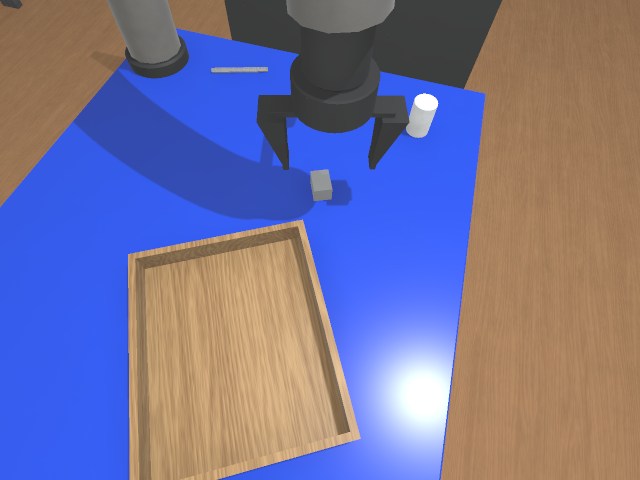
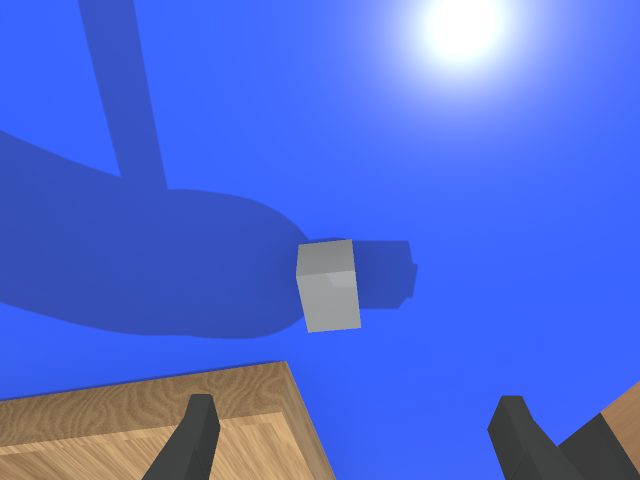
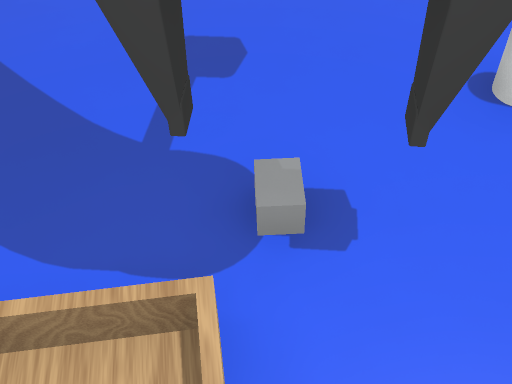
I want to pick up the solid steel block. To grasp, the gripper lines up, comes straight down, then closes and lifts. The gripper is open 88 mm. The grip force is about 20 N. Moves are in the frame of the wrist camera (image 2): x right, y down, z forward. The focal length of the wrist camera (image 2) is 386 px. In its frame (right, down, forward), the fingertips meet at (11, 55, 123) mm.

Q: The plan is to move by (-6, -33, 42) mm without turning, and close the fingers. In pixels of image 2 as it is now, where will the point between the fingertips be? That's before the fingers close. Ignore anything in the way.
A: (331, 290)

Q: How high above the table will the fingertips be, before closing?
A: 8 mm

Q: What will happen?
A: It's held firmly, and lifts cleanly.
